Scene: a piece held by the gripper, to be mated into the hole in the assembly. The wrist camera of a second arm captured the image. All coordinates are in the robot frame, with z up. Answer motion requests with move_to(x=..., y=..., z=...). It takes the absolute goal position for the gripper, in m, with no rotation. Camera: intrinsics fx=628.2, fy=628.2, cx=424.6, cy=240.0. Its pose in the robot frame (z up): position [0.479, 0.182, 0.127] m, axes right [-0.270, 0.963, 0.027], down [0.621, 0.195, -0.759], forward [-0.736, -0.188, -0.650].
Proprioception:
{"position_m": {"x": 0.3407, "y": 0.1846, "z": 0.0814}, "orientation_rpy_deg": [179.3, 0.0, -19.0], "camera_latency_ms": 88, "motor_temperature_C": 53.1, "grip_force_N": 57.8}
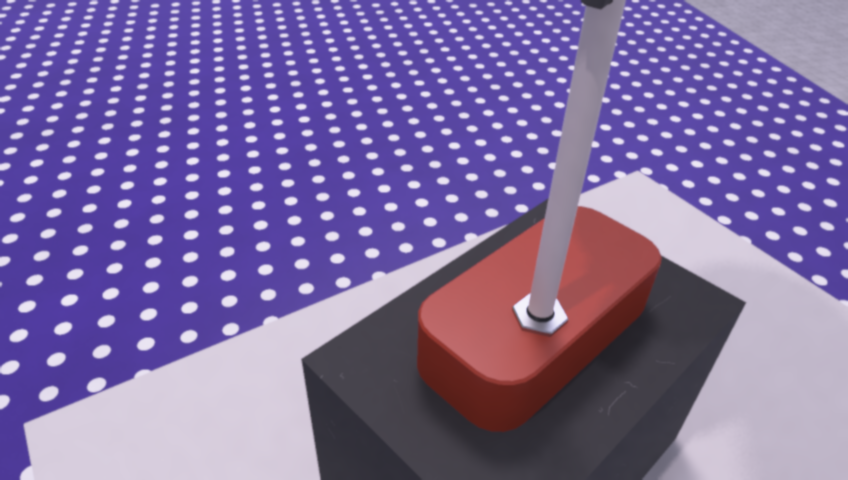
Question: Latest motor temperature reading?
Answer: 53.1 C
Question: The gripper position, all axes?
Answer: {"x": 0.3407, "y": 0.1846, "z": 0.0814}
